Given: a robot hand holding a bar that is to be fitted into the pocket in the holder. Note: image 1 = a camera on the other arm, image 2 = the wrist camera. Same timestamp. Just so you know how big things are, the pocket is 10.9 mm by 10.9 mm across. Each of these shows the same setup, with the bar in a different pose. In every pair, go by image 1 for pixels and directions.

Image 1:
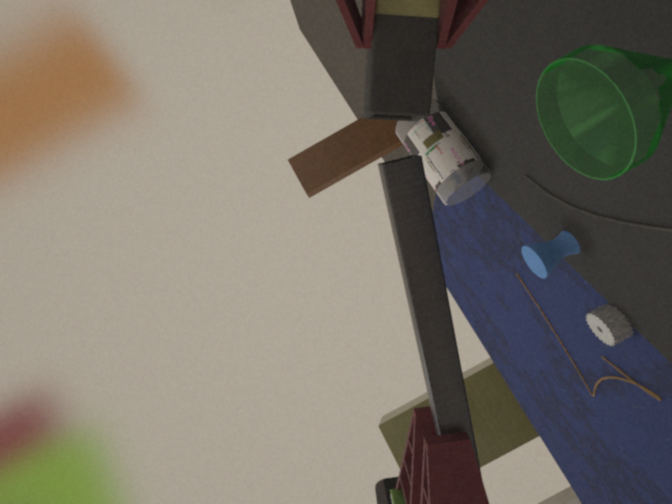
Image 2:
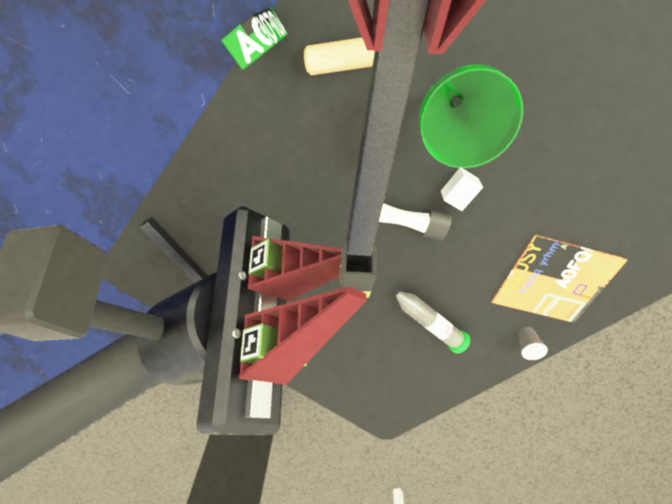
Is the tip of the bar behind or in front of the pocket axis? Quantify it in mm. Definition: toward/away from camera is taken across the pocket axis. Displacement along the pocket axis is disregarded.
0.6 mm in front

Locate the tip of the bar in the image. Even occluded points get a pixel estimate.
(398, 159)

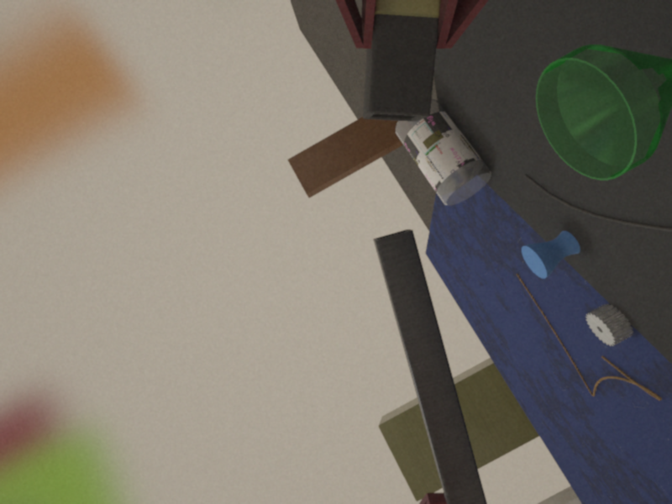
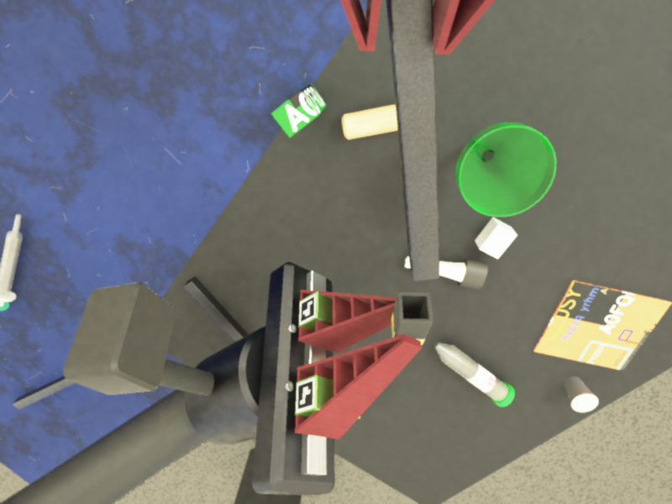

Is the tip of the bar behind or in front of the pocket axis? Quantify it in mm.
0.3 mm in front

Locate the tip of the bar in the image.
(392, 234)

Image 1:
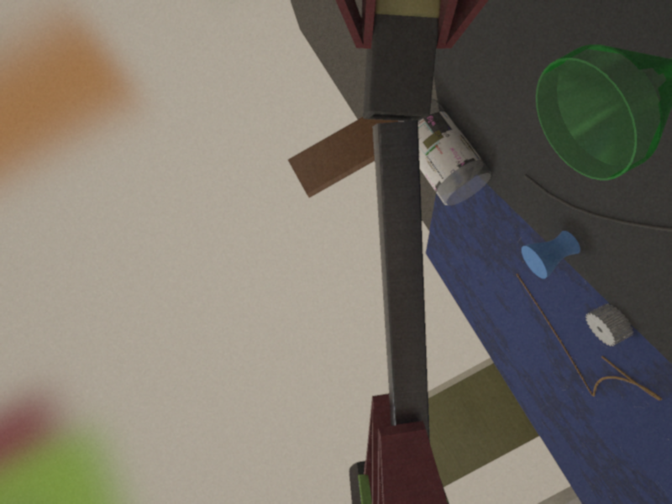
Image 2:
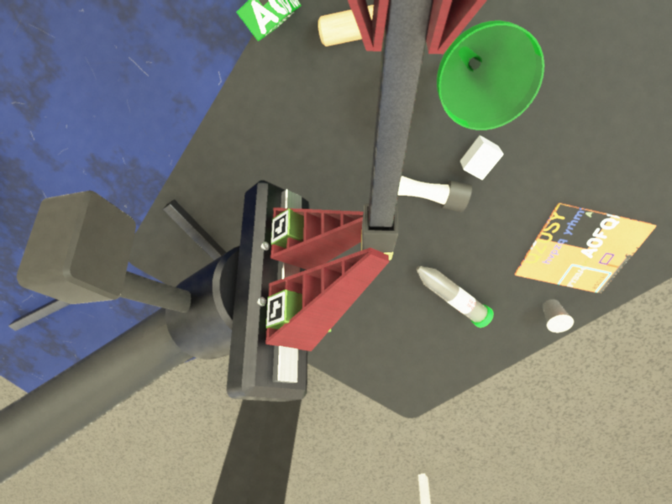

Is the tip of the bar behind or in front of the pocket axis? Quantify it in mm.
0.3 mm in front

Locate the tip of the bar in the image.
(394, 123)

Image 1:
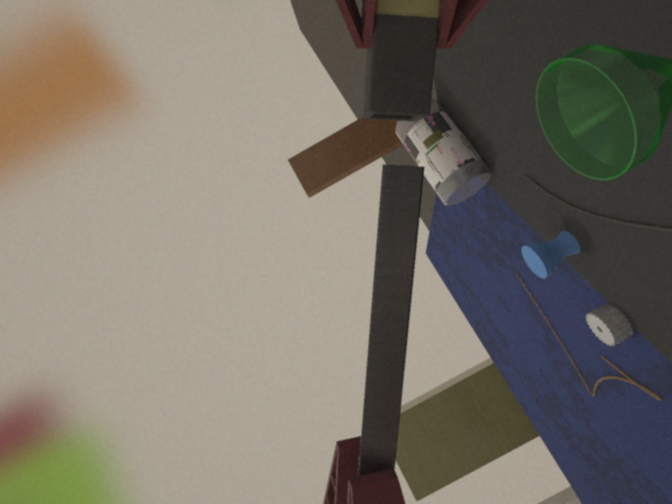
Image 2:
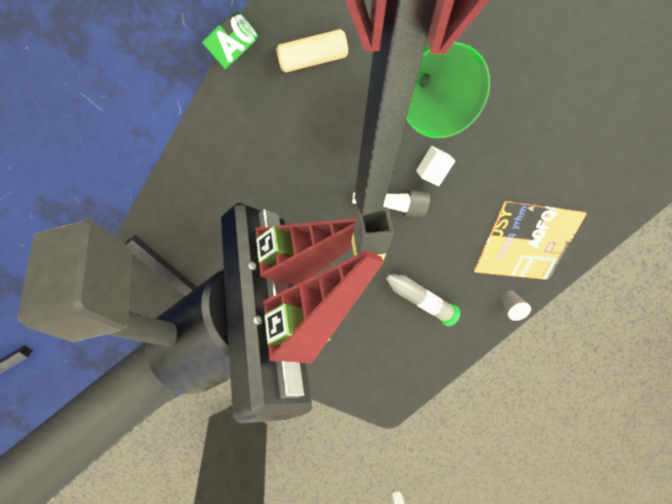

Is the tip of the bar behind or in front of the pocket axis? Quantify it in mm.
4.1 mm in front

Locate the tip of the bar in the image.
(403, 165)

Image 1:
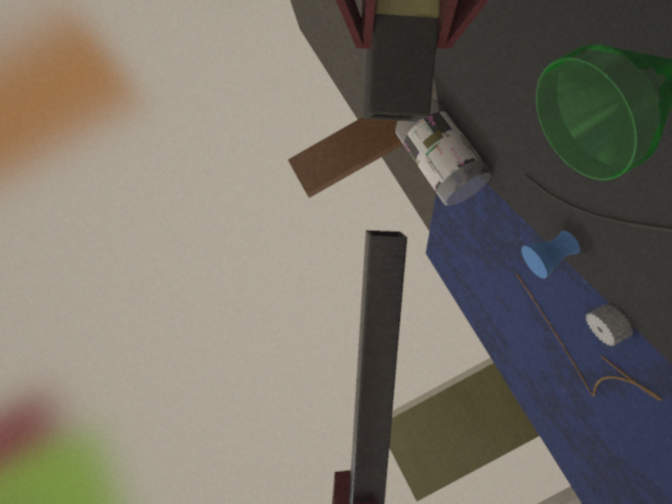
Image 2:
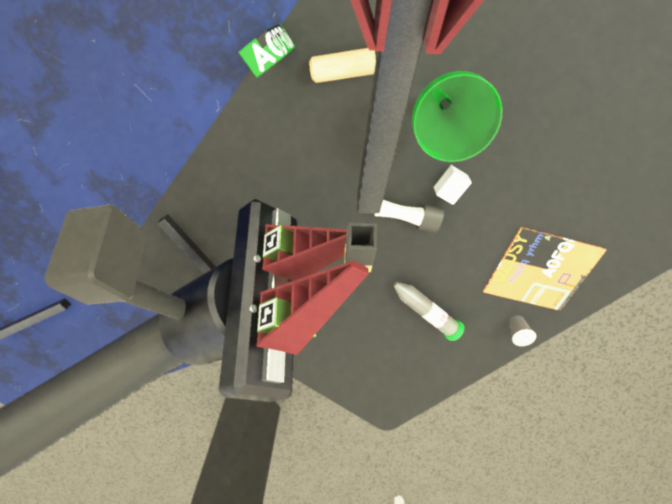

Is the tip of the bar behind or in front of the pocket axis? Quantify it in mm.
0.0 mm

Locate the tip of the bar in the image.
(385, 233)

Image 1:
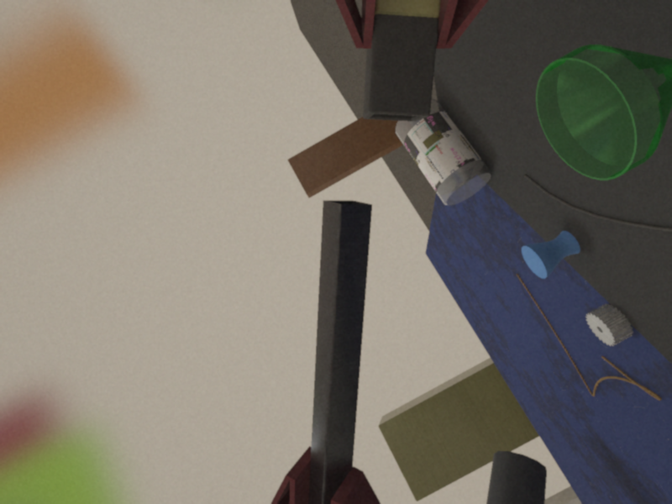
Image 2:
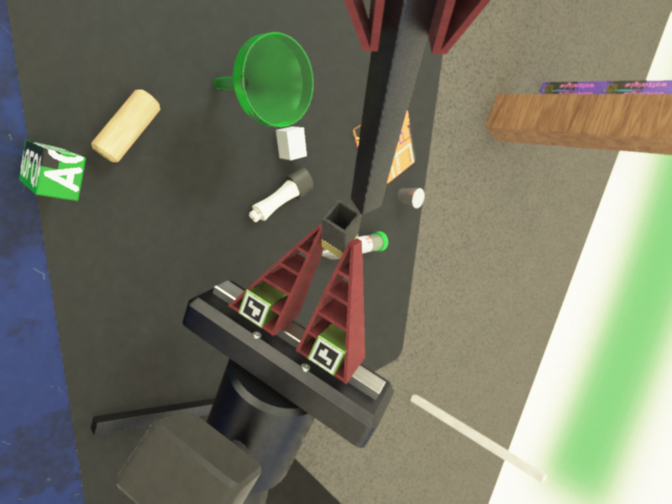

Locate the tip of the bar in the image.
(347, 202)
